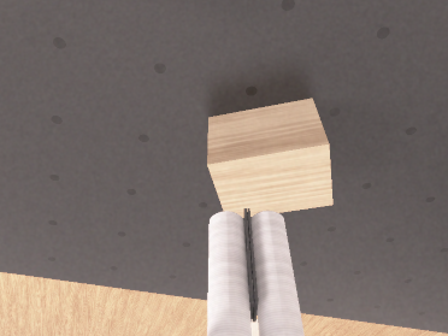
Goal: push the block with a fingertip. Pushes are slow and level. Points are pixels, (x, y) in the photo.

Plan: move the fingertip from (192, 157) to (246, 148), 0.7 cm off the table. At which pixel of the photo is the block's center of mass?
(269, 160)

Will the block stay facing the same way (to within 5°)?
Yes.
